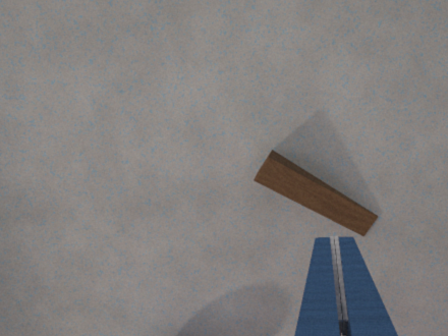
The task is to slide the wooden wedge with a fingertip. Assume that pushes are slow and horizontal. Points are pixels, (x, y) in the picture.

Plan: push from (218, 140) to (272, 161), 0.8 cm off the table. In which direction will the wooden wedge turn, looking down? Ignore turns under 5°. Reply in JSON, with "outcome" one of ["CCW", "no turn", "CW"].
{"outcome": "no turn"}
